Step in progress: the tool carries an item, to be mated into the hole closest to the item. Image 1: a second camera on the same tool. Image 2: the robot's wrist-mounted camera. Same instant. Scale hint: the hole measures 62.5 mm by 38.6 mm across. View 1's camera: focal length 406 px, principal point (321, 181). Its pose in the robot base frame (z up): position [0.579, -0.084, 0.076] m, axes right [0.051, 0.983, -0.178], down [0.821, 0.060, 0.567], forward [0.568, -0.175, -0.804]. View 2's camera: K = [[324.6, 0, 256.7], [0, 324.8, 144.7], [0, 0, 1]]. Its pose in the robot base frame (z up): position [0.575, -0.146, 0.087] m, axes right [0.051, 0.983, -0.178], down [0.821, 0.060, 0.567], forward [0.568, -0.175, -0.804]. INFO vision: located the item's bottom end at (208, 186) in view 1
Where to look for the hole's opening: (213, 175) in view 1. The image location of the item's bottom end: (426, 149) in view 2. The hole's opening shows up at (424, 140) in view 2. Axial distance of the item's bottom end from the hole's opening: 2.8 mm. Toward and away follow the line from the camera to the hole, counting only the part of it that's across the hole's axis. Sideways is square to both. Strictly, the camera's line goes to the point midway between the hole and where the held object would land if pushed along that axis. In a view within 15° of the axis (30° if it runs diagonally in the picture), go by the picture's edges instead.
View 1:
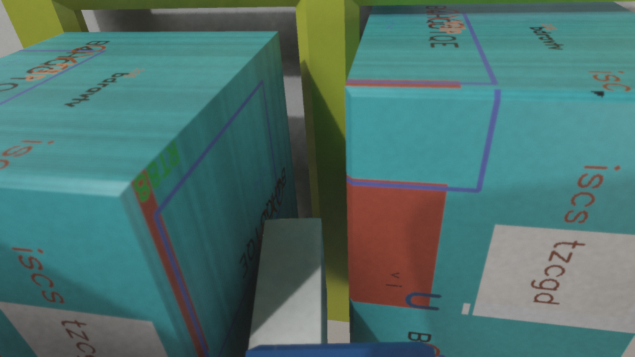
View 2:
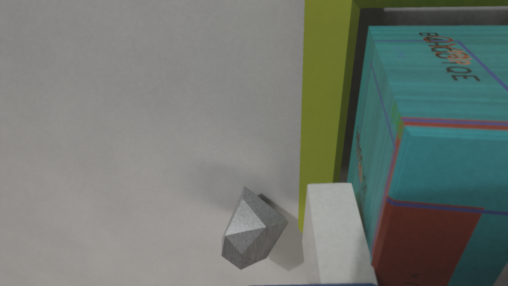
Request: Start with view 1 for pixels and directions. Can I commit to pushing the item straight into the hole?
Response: Yes. It's lined up and straight, so slide it straight in.
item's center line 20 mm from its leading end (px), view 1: (157, 260)
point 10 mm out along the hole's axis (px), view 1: (192, 206)
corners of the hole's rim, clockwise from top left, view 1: (66, 12), (292, 9), (316, 289), (167, 273)
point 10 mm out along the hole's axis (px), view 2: (434, 165)
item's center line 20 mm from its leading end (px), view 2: (450, 208)
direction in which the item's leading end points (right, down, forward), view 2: [0.18, -0.57, 0.80]
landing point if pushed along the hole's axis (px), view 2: (423, 143)
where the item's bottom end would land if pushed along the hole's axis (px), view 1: (214, 178)

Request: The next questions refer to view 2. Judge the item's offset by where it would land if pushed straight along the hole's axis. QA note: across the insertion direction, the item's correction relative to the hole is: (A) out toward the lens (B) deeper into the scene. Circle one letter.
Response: A
